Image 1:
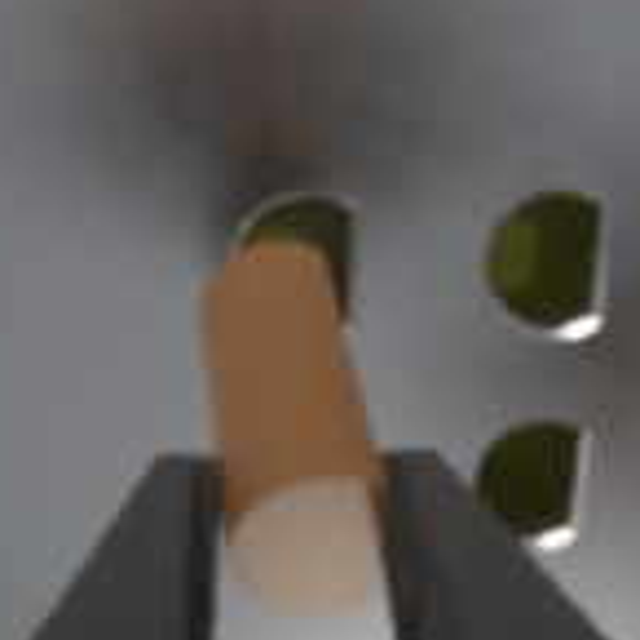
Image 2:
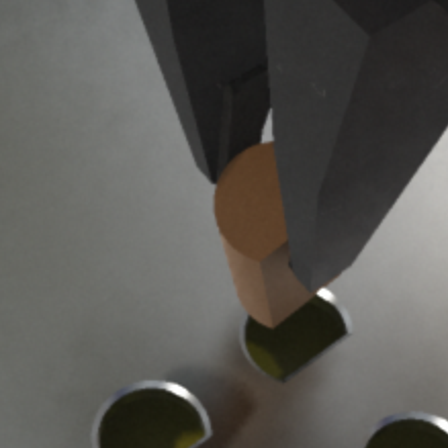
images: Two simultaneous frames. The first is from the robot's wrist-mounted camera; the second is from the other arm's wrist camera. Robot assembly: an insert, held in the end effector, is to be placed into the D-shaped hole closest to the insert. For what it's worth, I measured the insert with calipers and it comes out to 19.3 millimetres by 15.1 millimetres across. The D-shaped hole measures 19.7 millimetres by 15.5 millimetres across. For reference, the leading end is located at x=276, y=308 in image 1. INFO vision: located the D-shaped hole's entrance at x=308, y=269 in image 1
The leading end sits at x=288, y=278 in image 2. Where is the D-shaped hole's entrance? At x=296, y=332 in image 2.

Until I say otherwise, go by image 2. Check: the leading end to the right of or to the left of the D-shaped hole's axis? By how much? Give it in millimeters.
Left, 3 mm
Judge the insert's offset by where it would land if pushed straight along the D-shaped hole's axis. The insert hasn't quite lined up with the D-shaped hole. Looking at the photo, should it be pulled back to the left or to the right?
It should be pulled back to the right.
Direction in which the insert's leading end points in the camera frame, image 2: [0.06, 0.20, 0.98]
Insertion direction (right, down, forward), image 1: [0.07, -0.42, 0.91]
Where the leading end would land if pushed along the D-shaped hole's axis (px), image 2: x=283, y=313
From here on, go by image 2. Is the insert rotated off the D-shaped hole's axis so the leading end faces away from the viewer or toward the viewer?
Away
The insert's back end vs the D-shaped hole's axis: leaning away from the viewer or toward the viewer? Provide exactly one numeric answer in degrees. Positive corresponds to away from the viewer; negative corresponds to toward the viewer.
-13.1
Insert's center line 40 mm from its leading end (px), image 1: x=325, y=546
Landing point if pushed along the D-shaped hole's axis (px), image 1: x=273, y=266
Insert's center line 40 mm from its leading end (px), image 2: x=278, y=203
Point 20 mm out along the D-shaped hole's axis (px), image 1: x=316, y=331
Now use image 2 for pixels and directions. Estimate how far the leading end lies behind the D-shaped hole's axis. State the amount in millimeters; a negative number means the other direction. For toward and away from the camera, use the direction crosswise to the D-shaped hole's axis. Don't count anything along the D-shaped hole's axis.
4
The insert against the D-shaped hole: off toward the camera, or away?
away
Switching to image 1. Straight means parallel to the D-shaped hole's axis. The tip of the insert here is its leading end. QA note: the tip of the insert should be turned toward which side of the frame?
Right
